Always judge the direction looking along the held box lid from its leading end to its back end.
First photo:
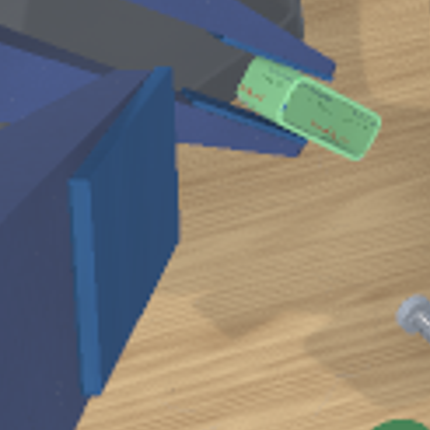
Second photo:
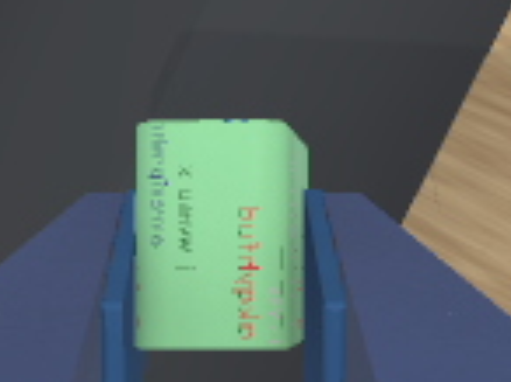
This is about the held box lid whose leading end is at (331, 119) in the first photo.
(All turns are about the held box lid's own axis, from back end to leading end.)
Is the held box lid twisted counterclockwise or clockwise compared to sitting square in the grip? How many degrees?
clockwise, 7.3°
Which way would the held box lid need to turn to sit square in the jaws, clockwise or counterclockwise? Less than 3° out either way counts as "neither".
counterclockwise
